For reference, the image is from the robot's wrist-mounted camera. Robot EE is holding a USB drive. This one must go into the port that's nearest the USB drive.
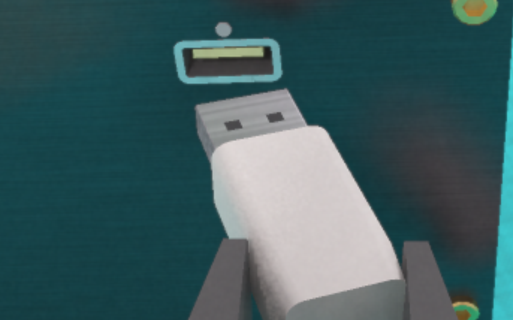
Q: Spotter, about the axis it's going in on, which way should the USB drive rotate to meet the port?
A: Counterclockwise
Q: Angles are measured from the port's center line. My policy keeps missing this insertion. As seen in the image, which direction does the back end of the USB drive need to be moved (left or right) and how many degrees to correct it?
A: Left, 20 degrees
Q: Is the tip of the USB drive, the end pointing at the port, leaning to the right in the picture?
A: No
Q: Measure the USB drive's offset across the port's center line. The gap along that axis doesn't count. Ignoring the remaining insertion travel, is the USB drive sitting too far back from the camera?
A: No.
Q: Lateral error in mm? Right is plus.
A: 2.7 mm
